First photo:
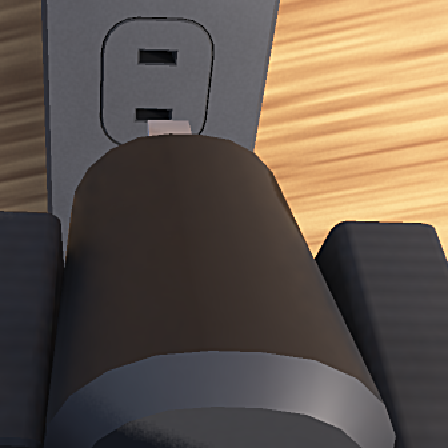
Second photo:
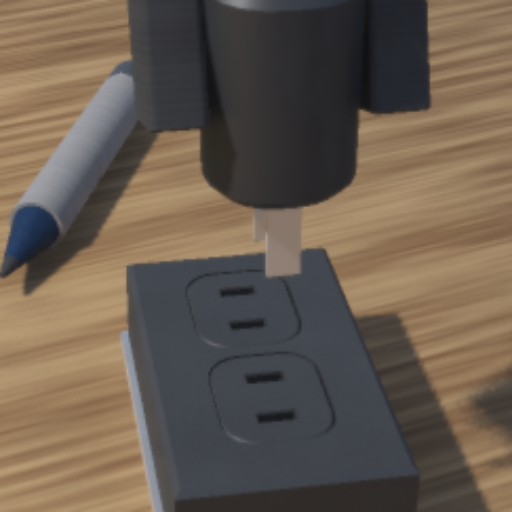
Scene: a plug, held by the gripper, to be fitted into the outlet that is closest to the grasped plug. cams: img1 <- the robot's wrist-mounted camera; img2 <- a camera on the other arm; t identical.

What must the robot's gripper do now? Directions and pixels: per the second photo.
It's lined up and straight, so guide it straight in.
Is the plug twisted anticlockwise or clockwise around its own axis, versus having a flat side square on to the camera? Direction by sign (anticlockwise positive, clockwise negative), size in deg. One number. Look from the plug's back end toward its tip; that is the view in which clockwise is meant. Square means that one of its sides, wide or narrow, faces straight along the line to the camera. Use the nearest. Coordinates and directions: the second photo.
12.0
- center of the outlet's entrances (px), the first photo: (155, 87)
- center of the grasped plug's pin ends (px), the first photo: (164, 160)
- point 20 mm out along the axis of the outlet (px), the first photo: (160, 125)
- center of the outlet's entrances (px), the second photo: (270, 396)
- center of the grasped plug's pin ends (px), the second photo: (275, 256)
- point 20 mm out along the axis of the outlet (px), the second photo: (273, 314)
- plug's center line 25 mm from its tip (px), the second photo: (278, 139)
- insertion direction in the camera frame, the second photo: [0.01, 0.84, 0.54]
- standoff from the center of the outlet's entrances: 33.3 mm
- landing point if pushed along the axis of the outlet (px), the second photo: (271, 395)
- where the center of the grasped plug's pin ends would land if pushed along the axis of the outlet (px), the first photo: (154, 88)
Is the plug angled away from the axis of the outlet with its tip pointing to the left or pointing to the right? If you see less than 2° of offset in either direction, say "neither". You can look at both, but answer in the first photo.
neither
